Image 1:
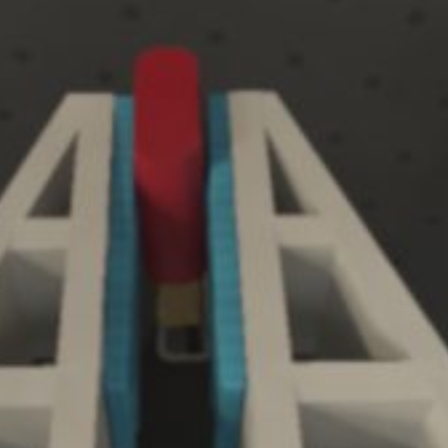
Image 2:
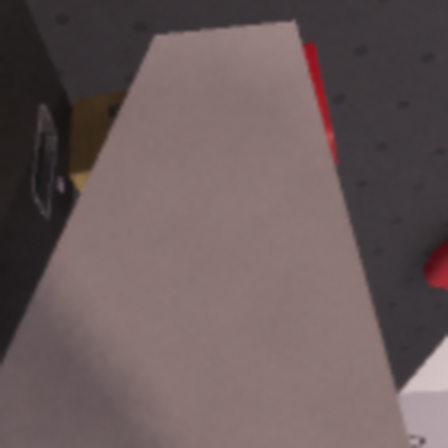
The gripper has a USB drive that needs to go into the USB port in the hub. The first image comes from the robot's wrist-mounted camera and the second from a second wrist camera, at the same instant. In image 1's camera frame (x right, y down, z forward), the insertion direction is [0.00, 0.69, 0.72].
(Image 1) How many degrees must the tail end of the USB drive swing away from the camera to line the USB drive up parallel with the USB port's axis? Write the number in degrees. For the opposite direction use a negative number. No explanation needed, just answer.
-0.9
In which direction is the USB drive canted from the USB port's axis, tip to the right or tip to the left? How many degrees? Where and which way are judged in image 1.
Right, 2.5 degrees
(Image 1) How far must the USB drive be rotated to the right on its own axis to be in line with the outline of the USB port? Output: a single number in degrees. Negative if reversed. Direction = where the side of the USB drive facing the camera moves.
-0.8
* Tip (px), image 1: (180, 286)
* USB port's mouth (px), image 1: (185, 310)
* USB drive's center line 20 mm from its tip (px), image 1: (171, 176)
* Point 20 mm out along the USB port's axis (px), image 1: (186, 209)
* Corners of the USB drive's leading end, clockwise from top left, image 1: (162, 249), (196, 248), (199, 325), (162, 327)
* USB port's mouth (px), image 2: (44, 159)
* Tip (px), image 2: (76, 146)
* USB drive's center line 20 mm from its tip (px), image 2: (234, 117)
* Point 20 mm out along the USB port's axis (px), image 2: (204, 137)
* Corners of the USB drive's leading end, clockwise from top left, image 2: (72, 98), (83, 120), (80, 196), (67, 175)
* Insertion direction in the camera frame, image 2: [-0.99, 0.14, 0.05]
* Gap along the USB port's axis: 0.0041 m
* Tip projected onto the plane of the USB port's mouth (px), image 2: (43, 150)
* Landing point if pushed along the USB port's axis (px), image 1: (180, 305)
